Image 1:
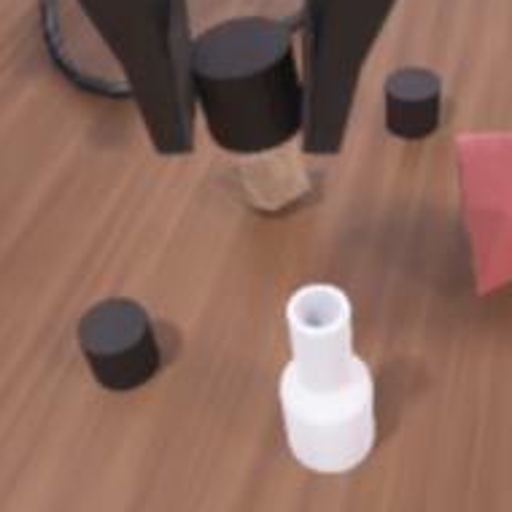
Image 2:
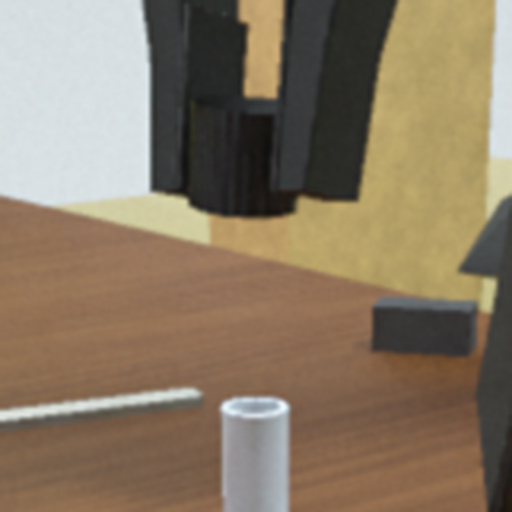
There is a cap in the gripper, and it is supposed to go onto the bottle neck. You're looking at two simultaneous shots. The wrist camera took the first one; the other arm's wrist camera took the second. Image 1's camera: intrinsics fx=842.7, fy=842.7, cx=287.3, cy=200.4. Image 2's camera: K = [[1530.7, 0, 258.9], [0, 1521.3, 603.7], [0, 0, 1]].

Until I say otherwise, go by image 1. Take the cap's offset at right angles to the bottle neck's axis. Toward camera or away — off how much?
12 mm away from the camera.
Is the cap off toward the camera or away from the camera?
away from the camera
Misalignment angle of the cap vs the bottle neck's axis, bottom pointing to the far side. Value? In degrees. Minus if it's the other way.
-1
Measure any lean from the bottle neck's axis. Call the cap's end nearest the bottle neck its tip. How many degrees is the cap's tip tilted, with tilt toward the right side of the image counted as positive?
5°
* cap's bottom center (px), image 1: [257, 121]
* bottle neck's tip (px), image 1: [318, 308]
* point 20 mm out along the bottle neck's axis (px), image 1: [310, 232]
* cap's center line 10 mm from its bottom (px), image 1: [244, 71]
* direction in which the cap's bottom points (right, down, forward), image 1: [0.18, 0.71, 0.69]
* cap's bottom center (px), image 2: [242, 207]
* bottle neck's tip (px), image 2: [254, 406]
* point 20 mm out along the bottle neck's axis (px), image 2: [253, 285]
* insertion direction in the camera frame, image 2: [0.01, 0.92, 0.40]
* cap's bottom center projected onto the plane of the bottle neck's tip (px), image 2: [245, 430]
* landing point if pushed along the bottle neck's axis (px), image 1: [277, 261]
